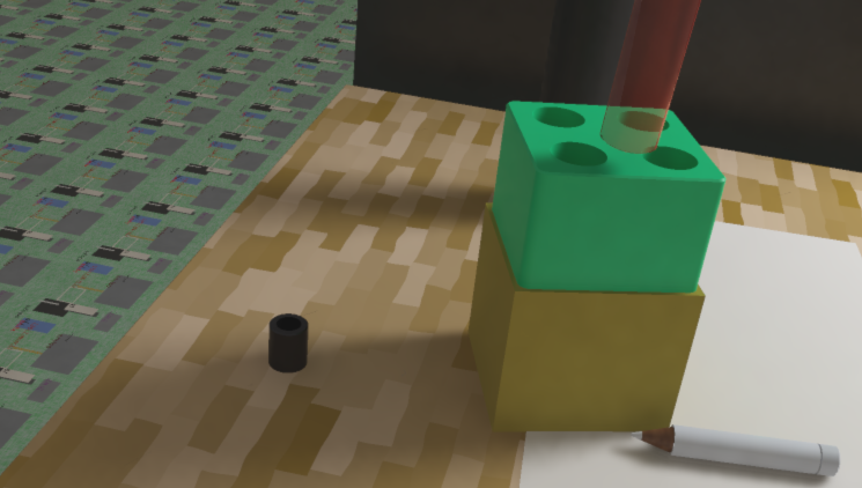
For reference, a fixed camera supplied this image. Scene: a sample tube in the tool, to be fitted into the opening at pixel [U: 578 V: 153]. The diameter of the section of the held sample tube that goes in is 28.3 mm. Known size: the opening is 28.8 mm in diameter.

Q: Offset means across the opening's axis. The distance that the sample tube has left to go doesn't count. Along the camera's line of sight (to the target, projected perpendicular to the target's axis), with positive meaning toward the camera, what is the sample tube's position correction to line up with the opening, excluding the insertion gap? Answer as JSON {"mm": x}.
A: {"mm": -2.8}
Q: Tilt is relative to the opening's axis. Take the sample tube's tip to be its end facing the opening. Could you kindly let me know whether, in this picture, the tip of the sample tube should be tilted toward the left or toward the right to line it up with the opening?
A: The tip should be tilted toward the right.
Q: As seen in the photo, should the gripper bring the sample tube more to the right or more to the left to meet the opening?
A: It should bring it more to the left.
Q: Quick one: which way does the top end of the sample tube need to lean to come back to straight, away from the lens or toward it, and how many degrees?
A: Away from the lens, 2.4°
